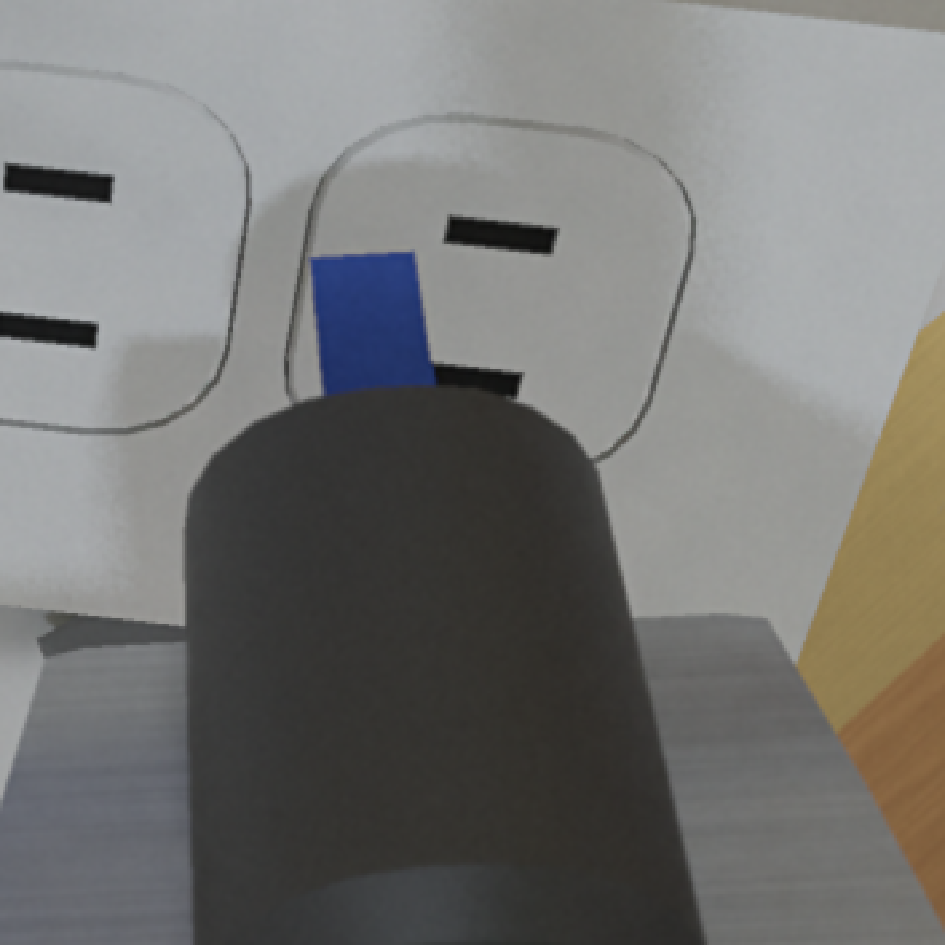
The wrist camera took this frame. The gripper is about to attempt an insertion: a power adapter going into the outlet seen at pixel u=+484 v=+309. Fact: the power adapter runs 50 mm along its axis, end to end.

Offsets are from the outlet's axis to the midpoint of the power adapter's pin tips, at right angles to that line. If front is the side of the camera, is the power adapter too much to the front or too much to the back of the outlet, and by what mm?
Too much to the front, 6.7 mm.

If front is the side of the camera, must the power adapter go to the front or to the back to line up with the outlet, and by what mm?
To the back, 6.7 mm.

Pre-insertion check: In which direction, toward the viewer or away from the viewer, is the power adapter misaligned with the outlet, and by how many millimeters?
Toward the viewer, 6.7 mm

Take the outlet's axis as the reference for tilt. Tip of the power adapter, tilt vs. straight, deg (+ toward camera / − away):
2°

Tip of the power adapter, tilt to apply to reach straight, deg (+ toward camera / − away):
-2°

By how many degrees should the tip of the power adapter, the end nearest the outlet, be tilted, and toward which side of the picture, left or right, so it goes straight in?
4° to the right

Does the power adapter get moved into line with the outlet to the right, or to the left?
right

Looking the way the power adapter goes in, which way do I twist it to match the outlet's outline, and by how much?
Clockwise, 9°

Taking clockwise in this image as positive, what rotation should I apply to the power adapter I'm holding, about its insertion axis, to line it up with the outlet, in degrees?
+9°

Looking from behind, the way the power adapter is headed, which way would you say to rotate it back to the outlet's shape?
Clockwise.
